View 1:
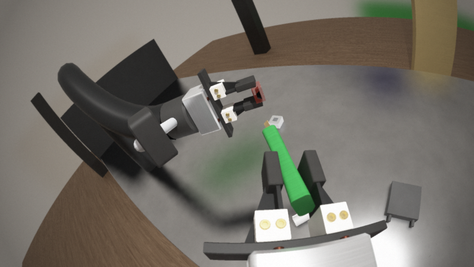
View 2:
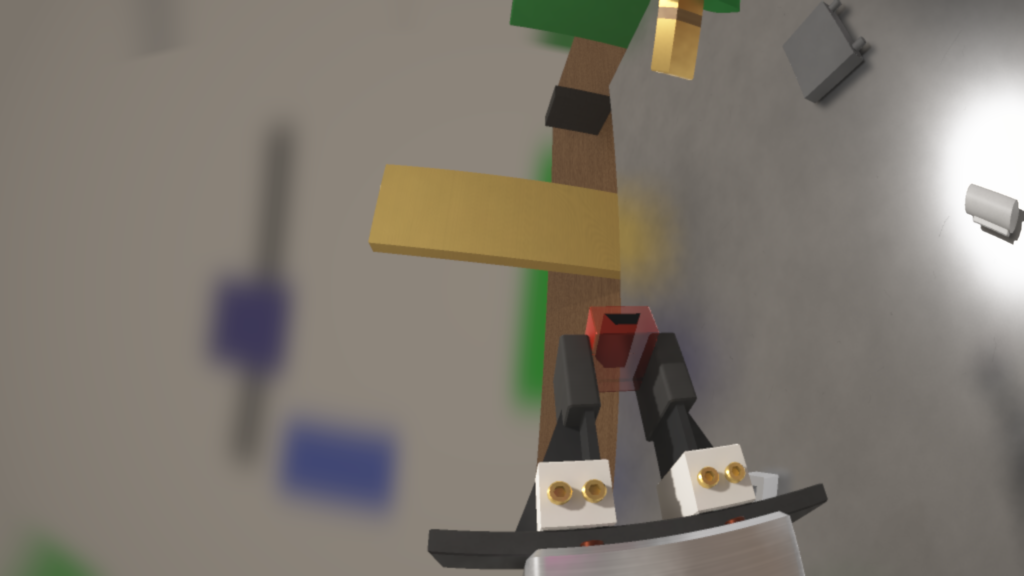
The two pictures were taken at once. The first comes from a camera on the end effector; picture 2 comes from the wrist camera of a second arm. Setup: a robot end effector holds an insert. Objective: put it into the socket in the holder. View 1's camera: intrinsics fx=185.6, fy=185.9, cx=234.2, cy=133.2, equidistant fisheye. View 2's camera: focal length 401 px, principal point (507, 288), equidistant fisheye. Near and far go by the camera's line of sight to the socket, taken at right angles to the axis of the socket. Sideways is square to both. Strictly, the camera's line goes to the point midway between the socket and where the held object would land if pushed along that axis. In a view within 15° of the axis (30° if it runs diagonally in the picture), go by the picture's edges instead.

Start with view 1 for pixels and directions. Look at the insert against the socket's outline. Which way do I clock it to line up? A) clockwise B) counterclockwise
A
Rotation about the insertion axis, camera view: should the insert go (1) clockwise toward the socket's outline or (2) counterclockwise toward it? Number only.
1
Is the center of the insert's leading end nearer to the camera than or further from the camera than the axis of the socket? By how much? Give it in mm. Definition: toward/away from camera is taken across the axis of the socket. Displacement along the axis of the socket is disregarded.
1.9 mm further
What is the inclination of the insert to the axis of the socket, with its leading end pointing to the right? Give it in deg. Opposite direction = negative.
-6.4
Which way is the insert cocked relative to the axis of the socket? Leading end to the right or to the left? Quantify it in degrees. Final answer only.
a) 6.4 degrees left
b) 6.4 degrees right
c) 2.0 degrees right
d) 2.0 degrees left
a
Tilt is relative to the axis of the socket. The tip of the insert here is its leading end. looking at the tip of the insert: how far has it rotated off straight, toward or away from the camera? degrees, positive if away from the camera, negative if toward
-4.7°
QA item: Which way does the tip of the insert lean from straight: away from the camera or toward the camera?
The tip leans 4.7° toward the camera.
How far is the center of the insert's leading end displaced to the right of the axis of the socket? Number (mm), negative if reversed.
0.1
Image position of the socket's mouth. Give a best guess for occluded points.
(258, 95)
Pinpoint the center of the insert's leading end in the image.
(267, 124)
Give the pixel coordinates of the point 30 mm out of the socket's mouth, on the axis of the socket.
(261, 105)
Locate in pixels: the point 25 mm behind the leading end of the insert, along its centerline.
(275, 141)
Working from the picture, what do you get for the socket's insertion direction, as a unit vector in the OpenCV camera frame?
[0.01, -0.54, 0.84]
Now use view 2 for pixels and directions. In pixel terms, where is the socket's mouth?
(624, 318)
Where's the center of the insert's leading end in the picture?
(675, 76)
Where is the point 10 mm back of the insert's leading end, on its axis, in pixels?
(682, 33)
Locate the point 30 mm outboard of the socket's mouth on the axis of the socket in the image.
(644, 229)
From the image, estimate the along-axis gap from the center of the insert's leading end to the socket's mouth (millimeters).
68.8
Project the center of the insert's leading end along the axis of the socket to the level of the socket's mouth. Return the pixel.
(630, 318)
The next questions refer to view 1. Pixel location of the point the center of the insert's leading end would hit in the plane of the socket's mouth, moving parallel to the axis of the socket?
(259, 97)
